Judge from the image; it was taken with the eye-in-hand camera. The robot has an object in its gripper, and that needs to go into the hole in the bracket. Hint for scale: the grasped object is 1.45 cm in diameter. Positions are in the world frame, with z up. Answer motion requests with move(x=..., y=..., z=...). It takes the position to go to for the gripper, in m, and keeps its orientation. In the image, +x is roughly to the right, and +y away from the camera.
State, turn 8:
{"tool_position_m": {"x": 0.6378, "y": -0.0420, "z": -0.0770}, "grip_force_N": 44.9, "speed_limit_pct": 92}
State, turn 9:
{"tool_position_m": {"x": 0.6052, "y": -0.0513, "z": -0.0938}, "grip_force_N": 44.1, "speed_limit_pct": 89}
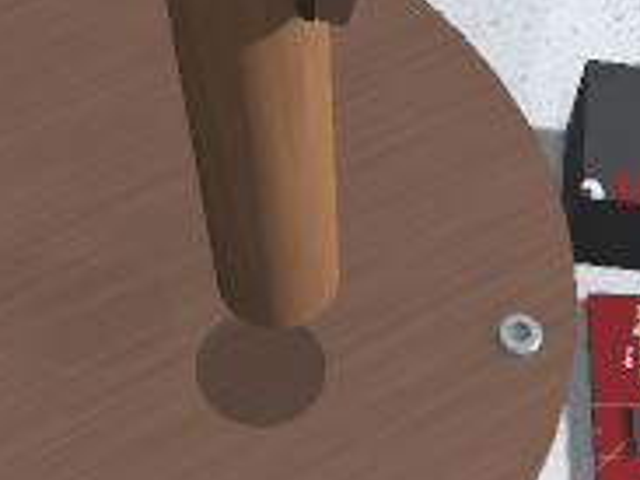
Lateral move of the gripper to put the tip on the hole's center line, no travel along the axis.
move(x=0.6032, y=-0.0568, z=-0.0938)
